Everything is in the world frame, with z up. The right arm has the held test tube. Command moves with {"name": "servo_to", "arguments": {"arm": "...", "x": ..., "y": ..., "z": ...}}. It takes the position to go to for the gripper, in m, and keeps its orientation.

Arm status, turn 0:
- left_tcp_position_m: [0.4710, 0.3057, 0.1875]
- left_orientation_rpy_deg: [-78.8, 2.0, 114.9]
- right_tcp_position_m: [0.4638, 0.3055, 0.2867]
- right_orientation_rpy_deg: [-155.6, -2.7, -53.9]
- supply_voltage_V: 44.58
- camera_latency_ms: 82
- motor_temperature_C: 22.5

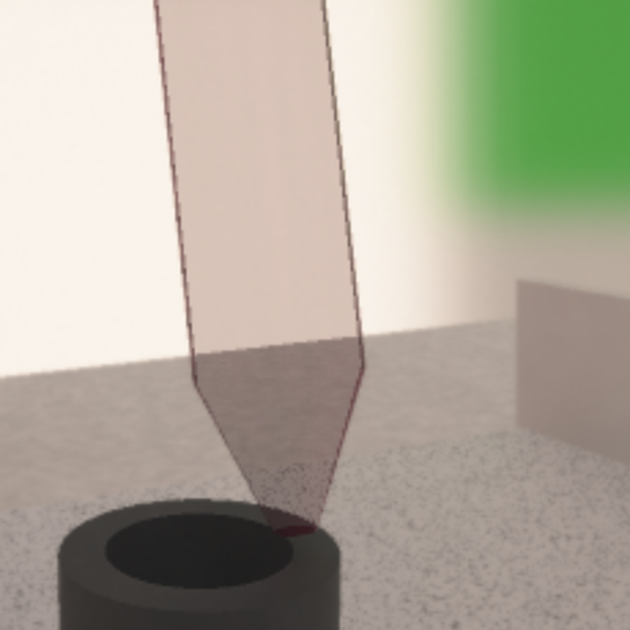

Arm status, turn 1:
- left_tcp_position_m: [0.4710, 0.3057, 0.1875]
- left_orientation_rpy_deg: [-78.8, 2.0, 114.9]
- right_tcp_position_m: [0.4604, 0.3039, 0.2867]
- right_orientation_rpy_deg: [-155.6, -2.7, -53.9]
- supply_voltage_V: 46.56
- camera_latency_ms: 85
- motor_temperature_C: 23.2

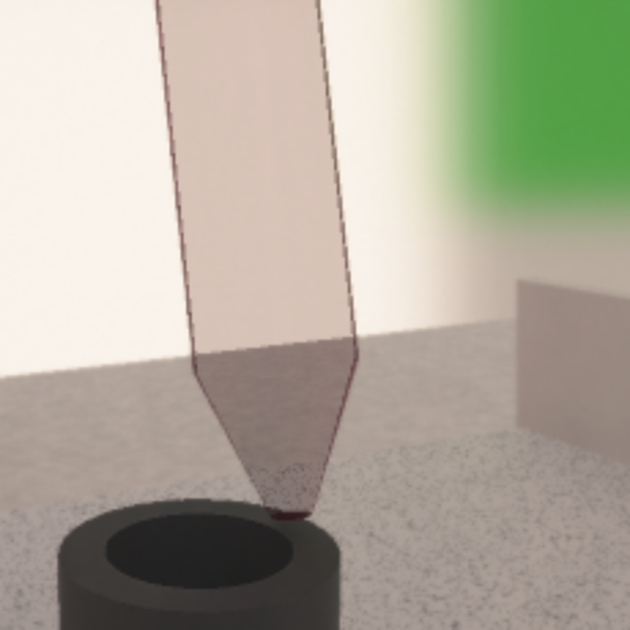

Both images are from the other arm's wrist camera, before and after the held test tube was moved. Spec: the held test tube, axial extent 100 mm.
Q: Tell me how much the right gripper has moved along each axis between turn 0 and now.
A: [-0.0034, -0.0016, 0.0000]
